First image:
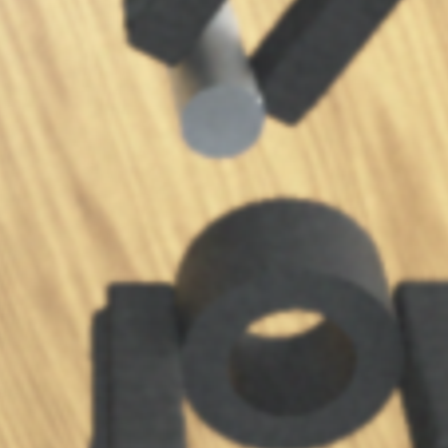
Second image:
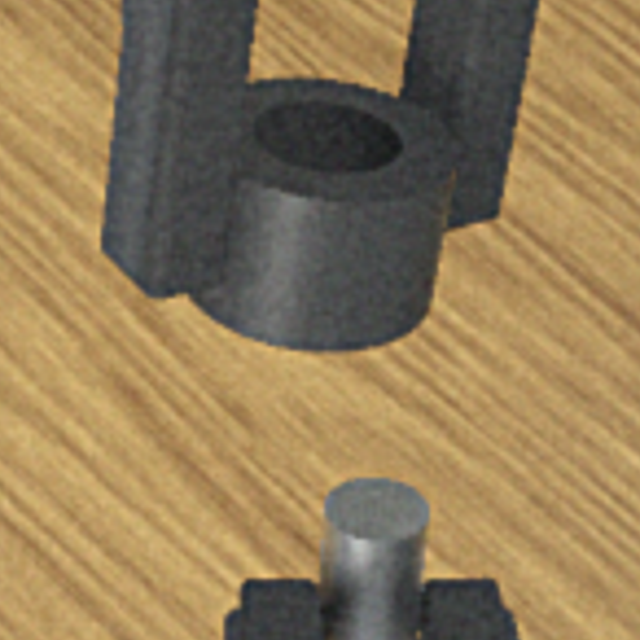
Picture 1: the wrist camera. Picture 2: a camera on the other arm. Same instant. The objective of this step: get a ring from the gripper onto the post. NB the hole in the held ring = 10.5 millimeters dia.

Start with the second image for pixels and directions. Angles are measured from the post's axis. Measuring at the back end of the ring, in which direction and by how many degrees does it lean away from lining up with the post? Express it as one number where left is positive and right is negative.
-5°
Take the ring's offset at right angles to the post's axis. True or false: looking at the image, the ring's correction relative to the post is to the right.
True
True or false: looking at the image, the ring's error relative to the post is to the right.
False
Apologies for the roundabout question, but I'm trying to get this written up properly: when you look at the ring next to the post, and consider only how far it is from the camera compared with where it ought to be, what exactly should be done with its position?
Move it closer to the camera
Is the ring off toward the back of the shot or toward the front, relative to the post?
Toward the back
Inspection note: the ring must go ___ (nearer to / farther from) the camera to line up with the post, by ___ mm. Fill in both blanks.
Nearer to, 3.5 mm
